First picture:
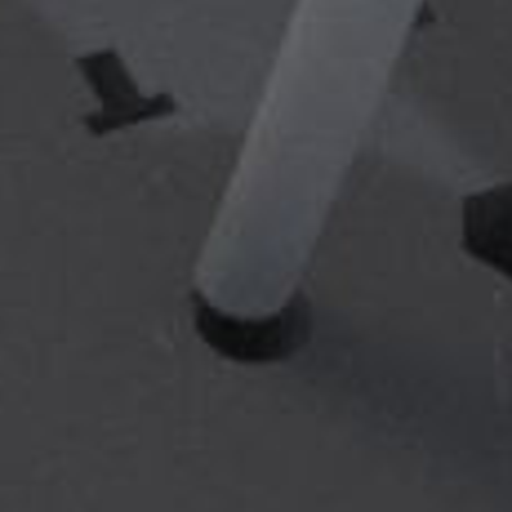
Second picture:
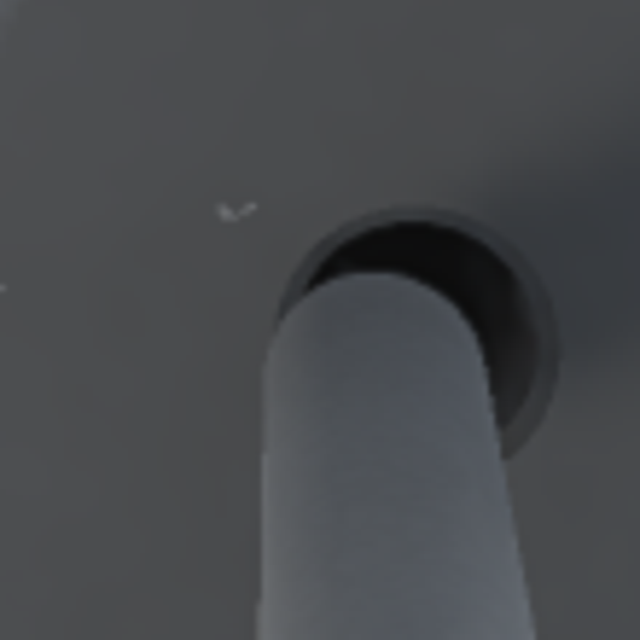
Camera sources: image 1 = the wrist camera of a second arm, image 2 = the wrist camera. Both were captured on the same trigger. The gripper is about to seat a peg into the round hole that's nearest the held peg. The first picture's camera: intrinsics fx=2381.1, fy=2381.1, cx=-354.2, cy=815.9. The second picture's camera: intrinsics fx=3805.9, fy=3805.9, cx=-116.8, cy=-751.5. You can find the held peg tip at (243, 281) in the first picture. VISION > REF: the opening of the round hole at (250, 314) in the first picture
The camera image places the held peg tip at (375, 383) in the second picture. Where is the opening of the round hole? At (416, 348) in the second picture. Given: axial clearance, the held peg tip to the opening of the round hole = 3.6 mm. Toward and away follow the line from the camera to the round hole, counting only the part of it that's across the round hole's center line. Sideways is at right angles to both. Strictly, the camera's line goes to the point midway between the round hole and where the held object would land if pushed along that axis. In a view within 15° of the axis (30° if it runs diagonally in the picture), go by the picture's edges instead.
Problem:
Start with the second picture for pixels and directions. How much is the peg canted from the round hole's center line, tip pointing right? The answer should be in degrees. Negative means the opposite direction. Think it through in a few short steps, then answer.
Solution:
Tip at (375, 383)
30 mm back along its center line: (394, 611)
If it were straight, that would be at (405, 626)
The difference has a component of 9.6 px left
At about 27.06 px/mm, that's 9.6 / 27.06 = 0.4 mm
Its rear end leans asin(0.4 / 30) = 1° that way, so its tip points right
Final answer: +1
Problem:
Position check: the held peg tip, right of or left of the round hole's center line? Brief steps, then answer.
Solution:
Tip at (375, 383), round hole at (416, 348)
Gap along the axis ≈ 3.6 mm
Pushed straight in, it lands at (372, 359)
Its miss has a component of 45.6 px left
Scale that way ≈ 21.9 px/mm
Offset = 45.6 / 21.9 = 2.1 mm
Final answer: left
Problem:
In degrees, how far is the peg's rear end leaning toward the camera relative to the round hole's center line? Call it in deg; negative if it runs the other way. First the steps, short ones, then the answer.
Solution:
If it were straight, the peg would be seen about 17° from end-on
It's seen about 16° from end-on
Its rear end leans 17 - 16 = 1° toward the camera, so its tip points away from the camera
Final answer: +1
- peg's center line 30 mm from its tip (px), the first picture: (331, 70)
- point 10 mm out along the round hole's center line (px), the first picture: (276, 253)
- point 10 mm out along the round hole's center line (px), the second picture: (427, 415)
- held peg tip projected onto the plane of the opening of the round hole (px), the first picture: (234, 302)
